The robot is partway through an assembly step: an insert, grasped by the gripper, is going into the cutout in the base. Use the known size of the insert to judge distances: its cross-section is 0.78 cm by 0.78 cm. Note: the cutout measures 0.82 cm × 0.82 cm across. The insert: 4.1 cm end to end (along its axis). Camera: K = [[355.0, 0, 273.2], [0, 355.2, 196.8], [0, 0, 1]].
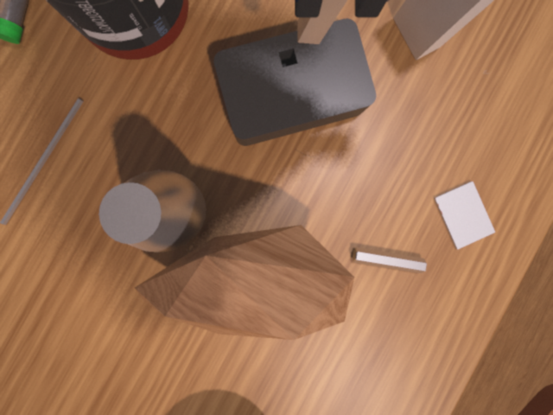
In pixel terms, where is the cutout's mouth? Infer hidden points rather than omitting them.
(288, 57)
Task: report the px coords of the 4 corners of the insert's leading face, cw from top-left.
(298, 22), (317, 24), (317, 43), (298, 42)
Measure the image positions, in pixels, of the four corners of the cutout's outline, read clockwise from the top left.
(278, 52), (293, 48), (297, 63), (282, 67)
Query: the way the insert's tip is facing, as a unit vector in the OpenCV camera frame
[-0.18, 0.04, 0.98]
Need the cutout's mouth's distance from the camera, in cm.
19.5 cm
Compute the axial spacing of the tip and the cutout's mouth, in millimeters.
53.6
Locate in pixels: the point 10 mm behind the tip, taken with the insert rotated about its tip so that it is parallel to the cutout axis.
(312, 18)
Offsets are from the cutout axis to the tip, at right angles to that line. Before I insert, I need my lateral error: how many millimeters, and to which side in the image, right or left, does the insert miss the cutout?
5.9 mm, right
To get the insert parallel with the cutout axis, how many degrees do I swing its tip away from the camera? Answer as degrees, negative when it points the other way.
+3
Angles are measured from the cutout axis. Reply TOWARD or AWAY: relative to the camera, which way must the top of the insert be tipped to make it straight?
TOWARD
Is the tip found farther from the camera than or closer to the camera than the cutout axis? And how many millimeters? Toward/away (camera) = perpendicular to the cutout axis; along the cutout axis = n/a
12.1 mm closer
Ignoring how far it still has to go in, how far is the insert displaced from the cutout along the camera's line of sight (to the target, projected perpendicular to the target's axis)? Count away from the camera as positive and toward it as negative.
-12.1 mm
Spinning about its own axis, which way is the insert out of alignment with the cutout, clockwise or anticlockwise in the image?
It's out clockwise.
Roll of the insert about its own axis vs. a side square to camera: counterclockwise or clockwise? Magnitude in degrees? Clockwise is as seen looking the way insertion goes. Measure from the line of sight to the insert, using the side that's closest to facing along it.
28° counterclockwise
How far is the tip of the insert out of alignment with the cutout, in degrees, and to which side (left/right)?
8 degrees, left
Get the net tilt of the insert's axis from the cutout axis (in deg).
8
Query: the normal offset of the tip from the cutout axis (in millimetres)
13.5
